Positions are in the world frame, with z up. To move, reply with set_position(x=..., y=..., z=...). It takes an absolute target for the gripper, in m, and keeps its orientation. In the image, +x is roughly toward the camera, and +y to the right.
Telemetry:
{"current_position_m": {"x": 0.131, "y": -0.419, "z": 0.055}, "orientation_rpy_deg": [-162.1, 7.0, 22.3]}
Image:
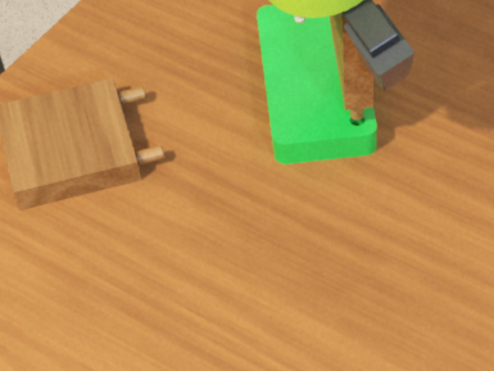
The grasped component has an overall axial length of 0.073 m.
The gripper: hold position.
set_position(x=0.131, y=-0.419, z=0.055)
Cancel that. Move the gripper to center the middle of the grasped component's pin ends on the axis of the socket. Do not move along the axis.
set_position(x=0.131, y=-0.419, z=0.055)
